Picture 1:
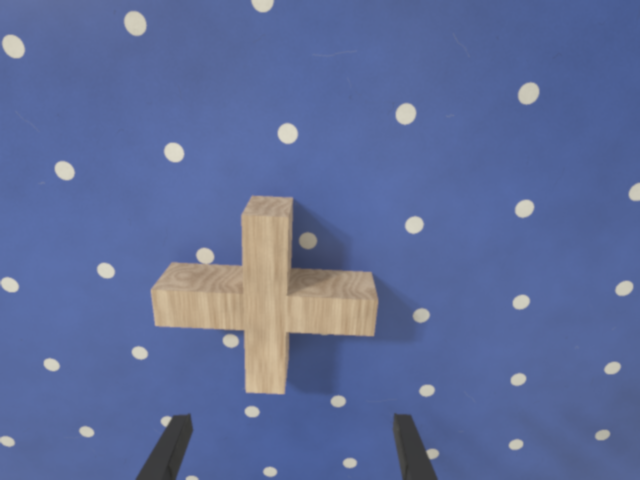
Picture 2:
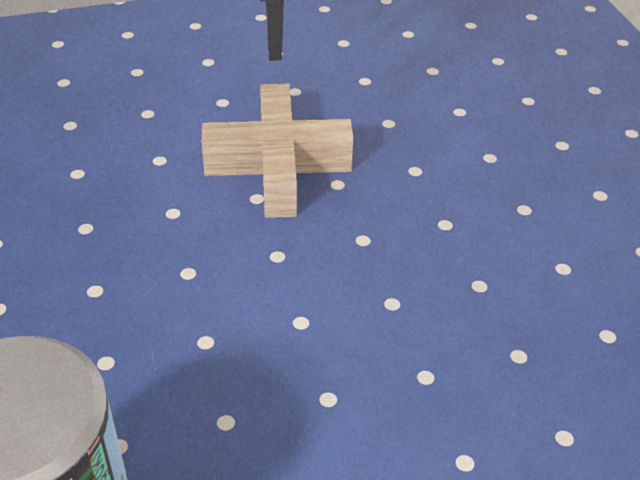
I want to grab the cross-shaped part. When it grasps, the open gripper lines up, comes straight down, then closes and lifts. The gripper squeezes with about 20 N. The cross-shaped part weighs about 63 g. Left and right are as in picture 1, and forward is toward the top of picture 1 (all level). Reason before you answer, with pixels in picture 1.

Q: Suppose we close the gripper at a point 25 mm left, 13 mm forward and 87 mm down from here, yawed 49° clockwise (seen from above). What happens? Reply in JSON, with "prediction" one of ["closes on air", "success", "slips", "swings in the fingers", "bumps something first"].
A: Open fingertips: (206, 220) and (297, 306)
Their height above the table: 7 mm
Way in: a finger hits the cross-shaped part at (301, 326).
Answer: {"prediction": "bumps something first"}
